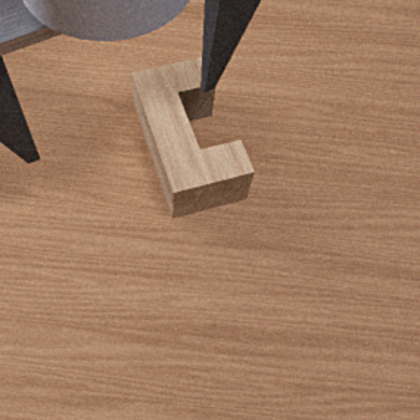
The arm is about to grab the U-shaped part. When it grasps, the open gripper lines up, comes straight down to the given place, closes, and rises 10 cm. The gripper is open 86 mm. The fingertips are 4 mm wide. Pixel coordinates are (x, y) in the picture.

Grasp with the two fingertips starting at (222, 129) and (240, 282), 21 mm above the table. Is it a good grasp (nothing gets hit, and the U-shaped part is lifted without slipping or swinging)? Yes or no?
Yes
